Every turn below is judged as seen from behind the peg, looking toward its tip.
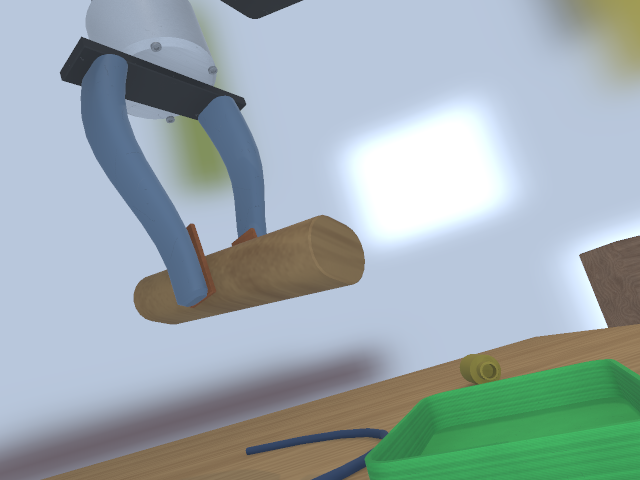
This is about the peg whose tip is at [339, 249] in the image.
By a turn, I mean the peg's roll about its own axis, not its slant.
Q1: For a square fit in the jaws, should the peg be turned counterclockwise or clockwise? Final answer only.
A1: clockwise
